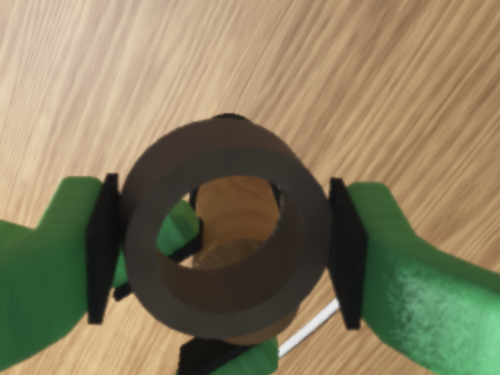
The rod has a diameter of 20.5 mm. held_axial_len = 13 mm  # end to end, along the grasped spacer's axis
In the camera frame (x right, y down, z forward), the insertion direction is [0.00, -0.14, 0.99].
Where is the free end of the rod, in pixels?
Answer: (246, 292)

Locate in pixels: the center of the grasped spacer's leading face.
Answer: (214, 208)

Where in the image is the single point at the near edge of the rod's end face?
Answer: (241, 238)

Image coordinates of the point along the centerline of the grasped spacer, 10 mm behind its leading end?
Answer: (228, 238)

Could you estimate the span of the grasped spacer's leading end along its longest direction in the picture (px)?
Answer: 194 px

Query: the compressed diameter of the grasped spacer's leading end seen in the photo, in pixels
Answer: 169 px

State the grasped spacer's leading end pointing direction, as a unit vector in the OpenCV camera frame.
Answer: [-0.21, -0.30, 0.93]

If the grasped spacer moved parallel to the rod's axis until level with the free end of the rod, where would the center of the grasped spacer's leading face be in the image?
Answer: (214, 194)

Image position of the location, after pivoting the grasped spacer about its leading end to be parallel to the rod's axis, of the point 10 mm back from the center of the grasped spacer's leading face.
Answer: (214, 228)

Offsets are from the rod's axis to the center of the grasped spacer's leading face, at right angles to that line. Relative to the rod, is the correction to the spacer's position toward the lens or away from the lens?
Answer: Away from the lens

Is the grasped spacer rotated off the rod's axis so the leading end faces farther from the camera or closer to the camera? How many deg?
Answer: closer, 11°

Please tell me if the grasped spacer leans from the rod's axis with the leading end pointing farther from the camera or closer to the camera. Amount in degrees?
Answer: closer, 11°

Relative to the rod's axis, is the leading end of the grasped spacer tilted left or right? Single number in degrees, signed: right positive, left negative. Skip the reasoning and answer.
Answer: -11

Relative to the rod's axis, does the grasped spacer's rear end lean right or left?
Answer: right

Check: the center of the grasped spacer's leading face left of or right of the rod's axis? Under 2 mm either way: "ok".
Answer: left

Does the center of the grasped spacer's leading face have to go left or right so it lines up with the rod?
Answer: right

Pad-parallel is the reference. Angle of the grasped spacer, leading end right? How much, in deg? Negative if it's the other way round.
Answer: -12

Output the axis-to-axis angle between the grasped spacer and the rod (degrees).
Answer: 15°
